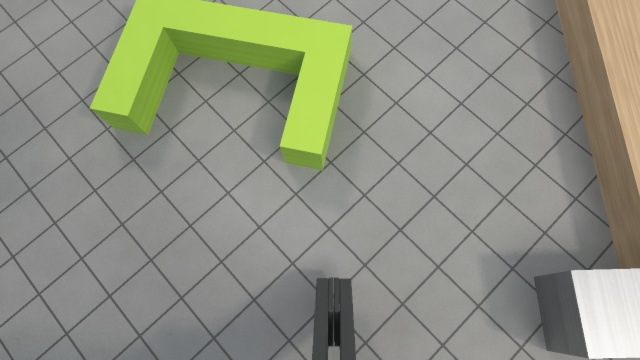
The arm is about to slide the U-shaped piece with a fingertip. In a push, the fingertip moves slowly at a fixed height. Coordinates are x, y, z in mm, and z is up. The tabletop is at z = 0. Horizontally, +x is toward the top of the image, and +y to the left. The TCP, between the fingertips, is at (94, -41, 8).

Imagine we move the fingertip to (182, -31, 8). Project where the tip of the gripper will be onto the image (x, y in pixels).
(311, 99)

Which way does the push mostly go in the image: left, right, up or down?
up

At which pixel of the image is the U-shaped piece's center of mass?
(234, 63)

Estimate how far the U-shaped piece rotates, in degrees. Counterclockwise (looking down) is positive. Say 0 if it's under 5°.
22
